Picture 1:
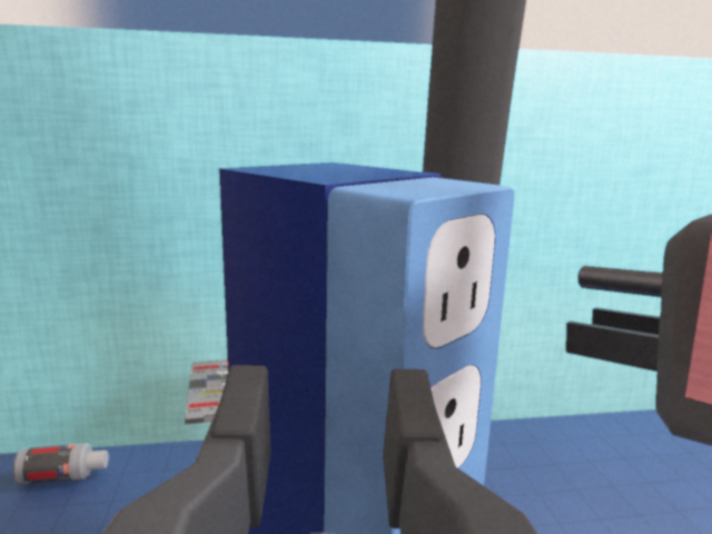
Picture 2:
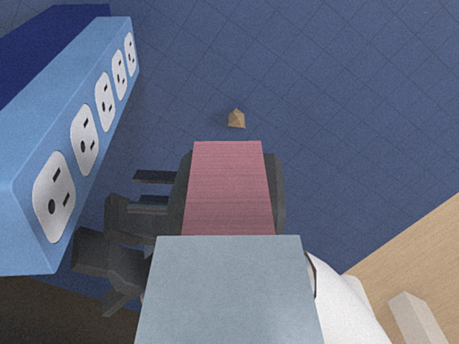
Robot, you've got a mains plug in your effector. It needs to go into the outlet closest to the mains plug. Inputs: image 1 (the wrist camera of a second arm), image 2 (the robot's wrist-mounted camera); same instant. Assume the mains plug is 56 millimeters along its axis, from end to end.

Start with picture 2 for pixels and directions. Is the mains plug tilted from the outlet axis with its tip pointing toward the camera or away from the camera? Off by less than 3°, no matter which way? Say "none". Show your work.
If it were straight, the mains plug would be seen about 77° from end-on
It's seen about 72° from end-on
Its tail end leans 77 - 72 = 5° toward the camera, so its tip points away from the camera
Answer: away
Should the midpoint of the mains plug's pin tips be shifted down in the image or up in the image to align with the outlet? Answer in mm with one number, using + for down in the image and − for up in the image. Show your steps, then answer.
Tip at (132, 197), outlet at (57, 196)
Gap along the axis ≈ 28.9 mm
Pushed straight in, it lands at (55, 200)
Its miss has a component of 3.9 px down in the image
Scale that way ≈ 2.63 px/mm
Offset = 3.9 / 2.63 = 1.5 mm
Answer: -1.5
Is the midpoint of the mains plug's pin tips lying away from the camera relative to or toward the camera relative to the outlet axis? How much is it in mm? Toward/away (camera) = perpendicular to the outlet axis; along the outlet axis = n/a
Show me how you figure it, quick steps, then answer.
Picture 2: tip at (132, 197), outlet at (57, 196)
Picture 1: tip at (580, 304), outlet at (461, 281)
Let g be the gap along the axis, d the offset away from picture 2's camera, and s the offset downward in picture 2
s ≈ 1.5 mm
In picture 2 it looks 25.8 mm out along the axis: 0.91 g + 0.41 d = 25.8
In picture 1 it looks -1.6 mm across the axis (down is positive): 0.93 d - 0.36 s = -1.6
Solving: g = 28.9 mm, d = -1.1 mm
Answer: toward, 1.1 mm
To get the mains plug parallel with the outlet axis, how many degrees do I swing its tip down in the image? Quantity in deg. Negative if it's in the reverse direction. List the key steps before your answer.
Tip at (132, 197)
50 mm back along its center line: (263, 203)
If it were straight, that would be at (262, 192)
The difference has a component of 11.3 px down in the image
At about 2.63 px/mm, that's 11.3 / 2.63 = 4.3 mm
Its tail end leans asin(4.3 / 50) = 5° that way, so its tip points up in the image
Answer: +5
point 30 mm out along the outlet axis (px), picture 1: (585, 314)
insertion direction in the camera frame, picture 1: [-0.71, -0.21, 0.67]
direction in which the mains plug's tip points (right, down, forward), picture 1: [-0.70, -0.09, 0.70]
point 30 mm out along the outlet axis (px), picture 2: (136, 193)
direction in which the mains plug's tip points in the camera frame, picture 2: [-1.00, -0.05, 0.05]
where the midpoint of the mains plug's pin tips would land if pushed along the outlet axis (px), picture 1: (461, 274)
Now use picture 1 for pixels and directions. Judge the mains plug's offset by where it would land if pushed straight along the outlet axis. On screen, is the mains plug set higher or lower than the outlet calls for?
higher
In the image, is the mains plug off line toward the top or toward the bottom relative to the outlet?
Toward the top
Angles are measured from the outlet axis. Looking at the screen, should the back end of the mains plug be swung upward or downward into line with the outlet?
downward
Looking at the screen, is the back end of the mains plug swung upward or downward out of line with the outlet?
upward
